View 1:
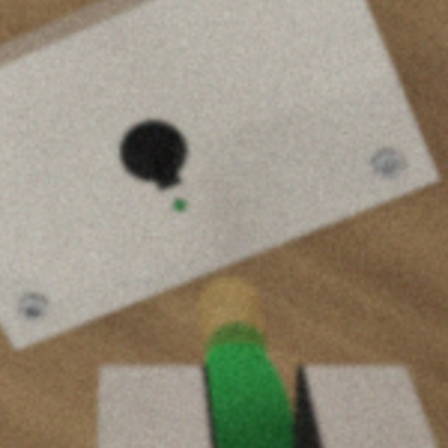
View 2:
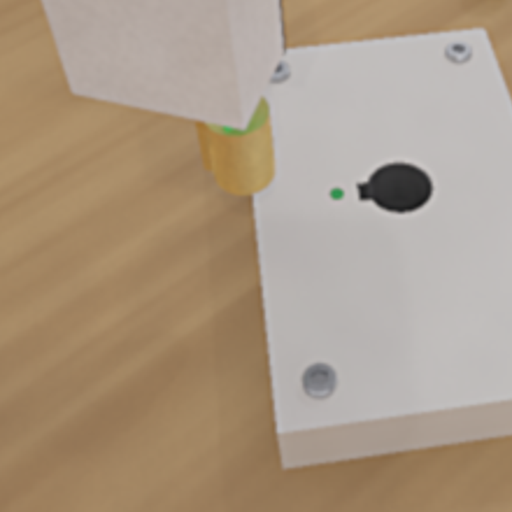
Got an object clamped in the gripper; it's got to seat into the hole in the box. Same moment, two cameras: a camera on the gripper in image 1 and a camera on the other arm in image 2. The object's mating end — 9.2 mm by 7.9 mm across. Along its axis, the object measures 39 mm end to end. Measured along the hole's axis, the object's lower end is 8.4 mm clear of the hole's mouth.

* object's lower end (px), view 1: (228, 302)
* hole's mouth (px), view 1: (153, 151)
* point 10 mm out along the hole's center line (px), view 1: (155, 184)
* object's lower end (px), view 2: (245, 172)
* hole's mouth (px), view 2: (399, 187)
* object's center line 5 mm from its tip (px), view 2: (241, 146)
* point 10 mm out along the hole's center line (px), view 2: (402, 137)
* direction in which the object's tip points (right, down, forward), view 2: [0.00, 0.66, 0.75]
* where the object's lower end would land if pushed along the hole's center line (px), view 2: (251, 213)
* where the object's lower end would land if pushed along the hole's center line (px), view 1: (223, 269)
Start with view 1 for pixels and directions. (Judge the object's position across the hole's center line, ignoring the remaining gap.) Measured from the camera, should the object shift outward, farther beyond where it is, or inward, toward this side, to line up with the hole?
Inward
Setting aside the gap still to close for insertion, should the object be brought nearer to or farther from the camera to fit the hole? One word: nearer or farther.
nearer
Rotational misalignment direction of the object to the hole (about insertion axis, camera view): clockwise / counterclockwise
clockwise
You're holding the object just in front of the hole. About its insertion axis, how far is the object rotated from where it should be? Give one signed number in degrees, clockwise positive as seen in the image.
+25°
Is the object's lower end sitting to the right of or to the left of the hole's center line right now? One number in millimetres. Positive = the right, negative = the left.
8
